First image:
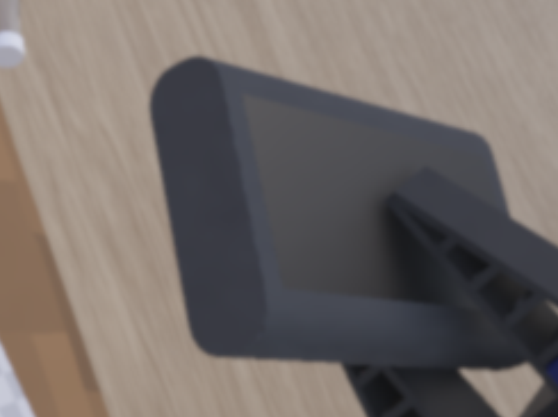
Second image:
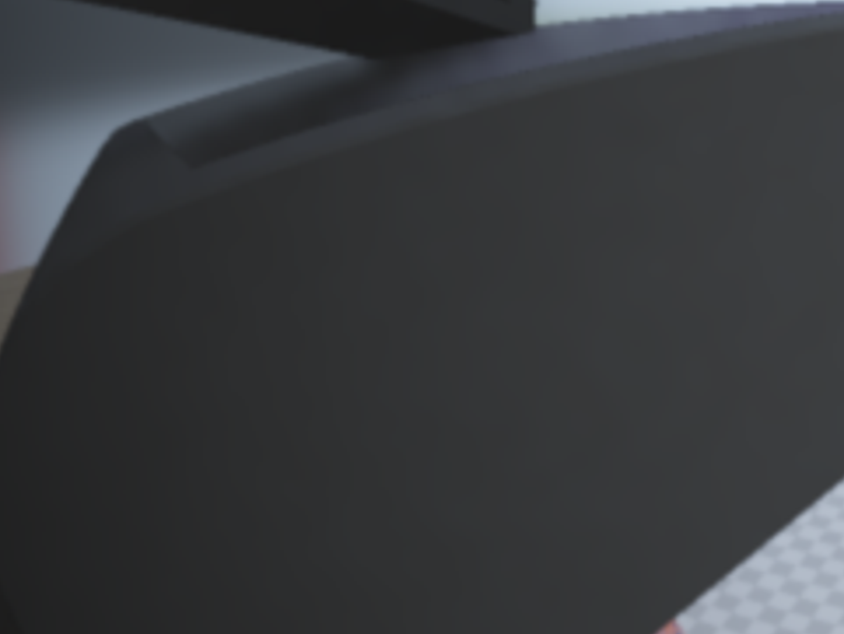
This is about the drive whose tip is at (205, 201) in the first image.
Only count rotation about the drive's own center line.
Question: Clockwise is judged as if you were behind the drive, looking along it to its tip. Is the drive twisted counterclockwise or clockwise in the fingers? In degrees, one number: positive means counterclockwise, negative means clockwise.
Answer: 17
